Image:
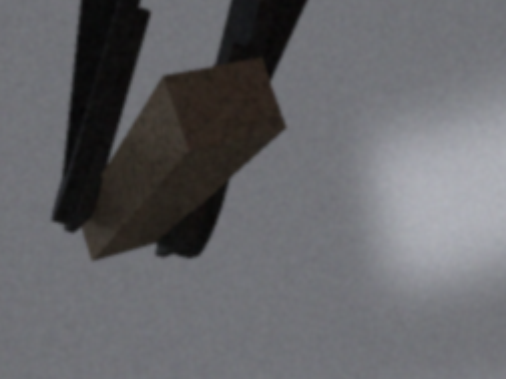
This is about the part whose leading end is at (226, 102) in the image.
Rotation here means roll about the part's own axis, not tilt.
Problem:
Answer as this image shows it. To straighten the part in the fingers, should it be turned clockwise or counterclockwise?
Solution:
clockwise

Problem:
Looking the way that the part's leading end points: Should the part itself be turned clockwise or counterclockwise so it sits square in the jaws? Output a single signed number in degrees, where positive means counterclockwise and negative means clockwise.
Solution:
31

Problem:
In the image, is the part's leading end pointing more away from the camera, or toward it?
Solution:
toward
